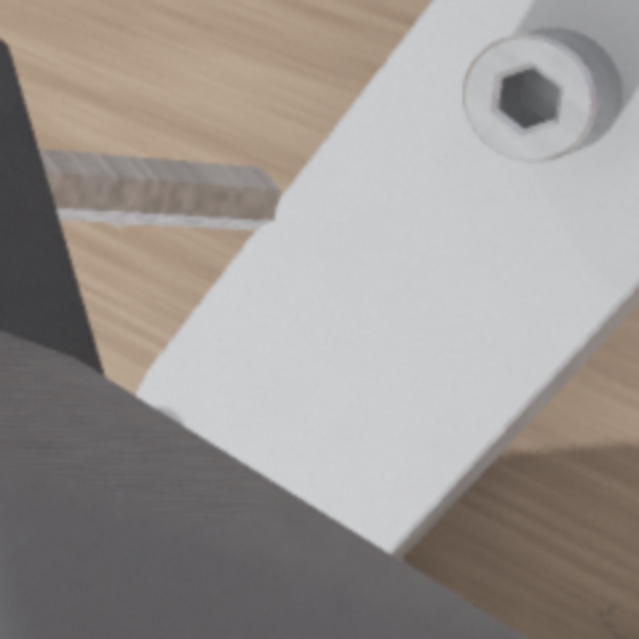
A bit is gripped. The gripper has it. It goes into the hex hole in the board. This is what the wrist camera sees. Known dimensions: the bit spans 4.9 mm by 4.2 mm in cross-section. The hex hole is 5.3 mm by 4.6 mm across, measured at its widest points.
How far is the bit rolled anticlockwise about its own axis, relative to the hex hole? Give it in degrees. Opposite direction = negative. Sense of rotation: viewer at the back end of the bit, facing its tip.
0

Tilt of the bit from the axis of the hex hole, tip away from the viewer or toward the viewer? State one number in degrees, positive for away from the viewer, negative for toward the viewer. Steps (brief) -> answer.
Tip at (257, 198)
20 mm back along its center line: (72, 186)
If it were straight, that would be at (121, 242)
The difference has a component of 33.1 px away from the viewer
At about 12.38 px/mm, that's 33.1 / 12.38 = 2.7 mm
Its back end leans asin(2.7 / 20) = 8° that way, so its tip points toward the viewer
Answer: -8

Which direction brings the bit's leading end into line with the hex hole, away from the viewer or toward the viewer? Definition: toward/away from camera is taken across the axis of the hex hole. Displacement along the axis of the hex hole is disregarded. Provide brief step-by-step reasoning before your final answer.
Tip at (257, 198), hex hole at (526, 99)
Gap along the axis ≈ 29.0 mm
Pushed straight in, it lands at (411, 149)
Its miss has a component of 125.4 px away from the viewer
Scale that way ≈ 11.64 px/mm
Offset = 125.4 / 11.64 = 10.8 mm
Answer: toward

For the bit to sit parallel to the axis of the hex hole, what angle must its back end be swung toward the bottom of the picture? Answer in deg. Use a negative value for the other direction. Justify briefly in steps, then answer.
Tip at (257, 198)
20 mm back along its center line: (72, 186)
If it were straight, that would be at (121, 242)
The difference has a component of 68.6 px toward the top of the picture
At about 14.7 px/mm, that's 68.6 / 14.7 = 4.7 mm
Its back end leans asin(4.7 / 20) = 14° that way, so its tip points toward the bottom of the picture
Answer: 14

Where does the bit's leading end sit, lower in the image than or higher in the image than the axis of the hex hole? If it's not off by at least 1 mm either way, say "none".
lower
